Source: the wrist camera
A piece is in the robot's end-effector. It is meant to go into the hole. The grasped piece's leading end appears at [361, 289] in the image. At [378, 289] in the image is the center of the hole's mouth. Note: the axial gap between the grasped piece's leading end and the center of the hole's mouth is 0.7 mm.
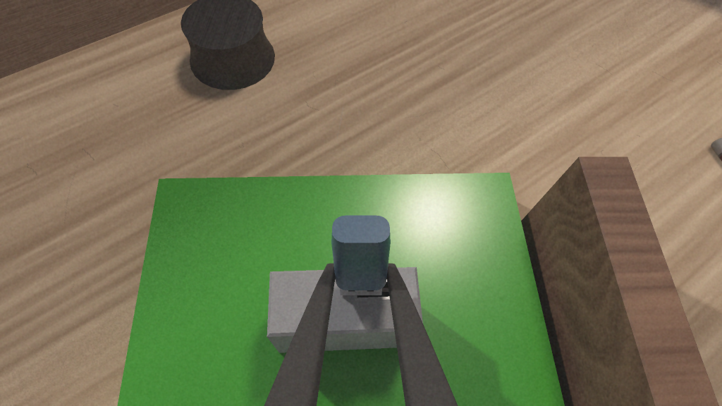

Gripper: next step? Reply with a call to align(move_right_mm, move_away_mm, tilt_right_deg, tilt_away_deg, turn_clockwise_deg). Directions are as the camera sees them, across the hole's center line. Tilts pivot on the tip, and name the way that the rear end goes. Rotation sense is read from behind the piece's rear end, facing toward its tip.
align(5.7, 1.7, 5, -7, -3)
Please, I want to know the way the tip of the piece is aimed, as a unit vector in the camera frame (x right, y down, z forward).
[0.00, 0.58, 0.82]
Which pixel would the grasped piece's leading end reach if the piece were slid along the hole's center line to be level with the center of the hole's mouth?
[360, 290]
